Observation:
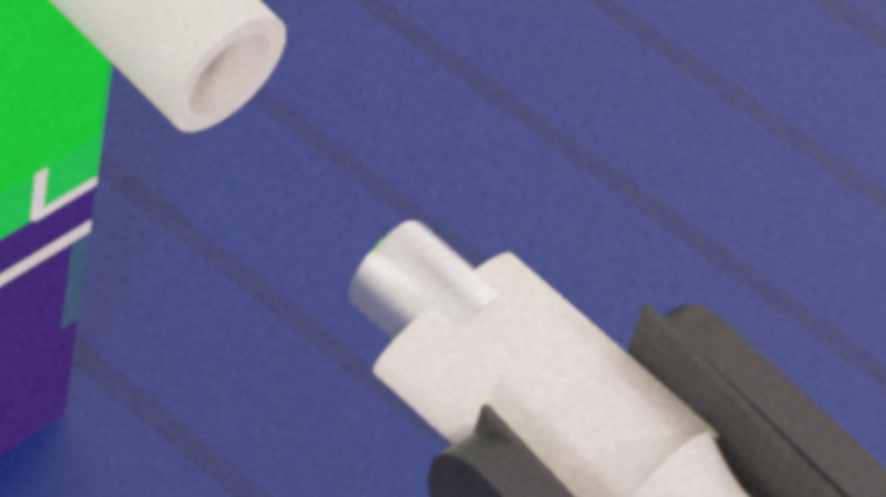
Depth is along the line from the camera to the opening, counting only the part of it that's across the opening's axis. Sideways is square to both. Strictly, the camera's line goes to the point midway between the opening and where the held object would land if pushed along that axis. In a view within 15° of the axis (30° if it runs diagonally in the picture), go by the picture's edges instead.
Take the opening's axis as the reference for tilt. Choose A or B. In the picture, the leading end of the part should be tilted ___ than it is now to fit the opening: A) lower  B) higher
B
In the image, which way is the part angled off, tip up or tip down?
Tip down
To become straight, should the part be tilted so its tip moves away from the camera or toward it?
It should be tilted so its tip moves away from the camera.
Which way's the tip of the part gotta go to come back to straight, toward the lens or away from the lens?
Away
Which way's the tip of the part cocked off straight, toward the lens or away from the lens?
Toward
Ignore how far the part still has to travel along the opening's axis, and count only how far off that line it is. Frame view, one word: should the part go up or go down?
up
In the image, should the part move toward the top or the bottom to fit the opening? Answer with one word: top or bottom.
top
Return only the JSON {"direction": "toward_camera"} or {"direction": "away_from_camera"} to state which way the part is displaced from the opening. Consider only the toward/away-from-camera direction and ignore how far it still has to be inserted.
{"direction": "toward_camera"}
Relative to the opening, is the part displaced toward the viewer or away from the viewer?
Toward the viewer
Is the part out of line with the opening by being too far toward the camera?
Yes
